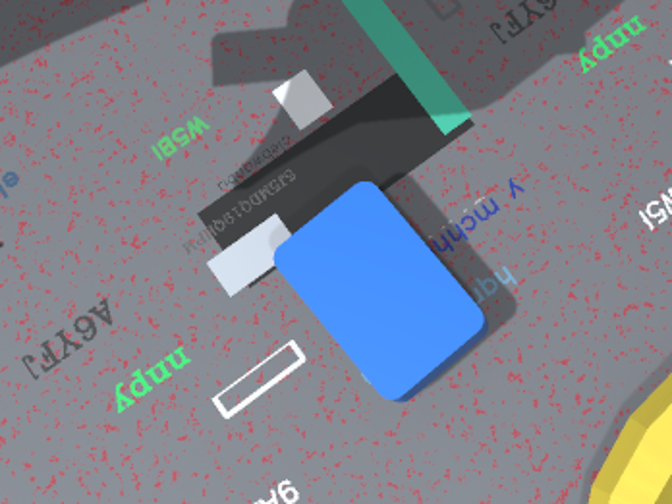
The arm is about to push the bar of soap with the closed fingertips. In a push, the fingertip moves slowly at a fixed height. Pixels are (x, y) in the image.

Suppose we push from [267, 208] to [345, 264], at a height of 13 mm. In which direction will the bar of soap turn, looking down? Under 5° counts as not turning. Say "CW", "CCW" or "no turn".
no turn
